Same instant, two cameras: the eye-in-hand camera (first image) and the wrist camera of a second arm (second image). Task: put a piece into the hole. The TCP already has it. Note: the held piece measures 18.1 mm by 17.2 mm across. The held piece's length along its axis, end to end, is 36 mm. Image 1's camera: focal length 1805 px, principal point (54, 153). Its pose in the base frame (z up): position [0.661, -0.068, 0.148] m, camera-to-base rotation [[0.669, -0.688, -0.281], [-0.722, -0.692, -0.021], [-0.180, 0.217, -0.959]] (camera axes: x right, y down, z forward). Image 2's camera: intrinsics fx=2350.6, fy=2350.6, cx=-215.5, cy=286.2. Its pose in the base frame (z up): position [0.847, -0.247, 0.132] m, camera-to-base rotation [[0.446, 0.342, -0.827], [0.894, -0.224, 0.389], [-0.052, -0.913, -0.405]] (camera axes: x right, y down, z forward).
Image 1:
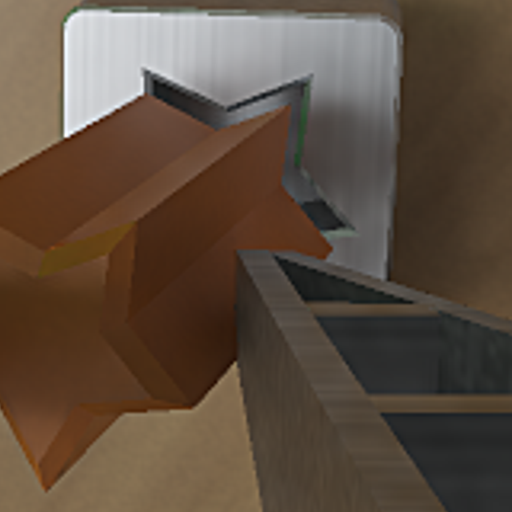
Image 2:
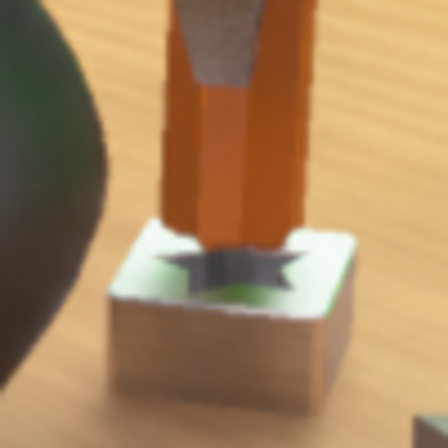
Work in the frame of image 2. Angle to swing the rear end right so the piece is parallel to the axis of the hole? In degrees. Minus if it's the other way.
-1.4
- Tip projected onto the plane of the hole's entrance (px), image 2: (232, 263)
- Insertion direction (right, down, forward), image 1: [0.18, -0.22, 0.96]
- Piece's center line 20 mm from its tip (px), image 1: (131, 267)
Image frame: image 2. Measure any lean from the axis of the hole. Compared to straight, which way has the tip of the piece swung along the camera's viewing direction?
Toward the camera
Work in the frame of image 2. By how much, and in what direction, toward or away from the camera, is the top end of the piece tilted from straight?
11.3° away from the camera
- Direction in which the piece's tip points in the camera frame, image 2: [-0.01, 0.97, 0.23]
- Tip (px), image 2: (233, 241)
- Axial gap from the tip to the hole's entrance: 3.1 mm
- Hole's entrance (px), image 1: (224, 184)
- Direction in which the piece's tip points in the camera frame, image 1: [0.37, -0.22, 0.90]
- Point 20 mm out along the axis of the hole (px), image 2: (237, 112)
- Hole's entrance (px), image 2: (233, 264)
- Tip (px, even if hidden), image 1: (220, 195)
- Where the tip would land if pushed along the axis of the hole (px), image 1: (223, 185)
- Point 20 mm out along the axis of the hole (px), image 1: (197, 255)
